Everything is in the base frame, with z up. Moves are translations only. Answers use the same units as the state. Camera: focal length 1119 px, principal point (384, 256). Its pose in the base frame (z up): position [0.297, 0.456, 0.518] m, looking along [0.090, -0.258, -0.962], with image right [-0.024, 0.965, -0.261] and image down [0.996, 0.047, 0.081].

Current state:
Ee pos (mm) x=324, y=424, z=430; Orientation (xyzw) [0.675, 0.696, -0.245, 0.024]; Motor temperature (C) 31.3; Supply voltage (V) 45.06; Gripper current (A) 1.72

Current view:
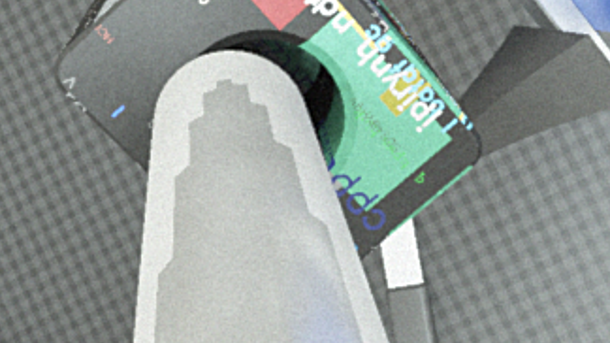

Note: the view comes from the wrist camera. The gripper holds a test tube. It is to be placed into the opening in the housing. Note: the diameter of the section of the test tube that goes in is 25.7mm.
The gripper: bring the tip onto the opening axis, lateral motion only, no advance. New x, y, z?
x=324, y=429, z=428
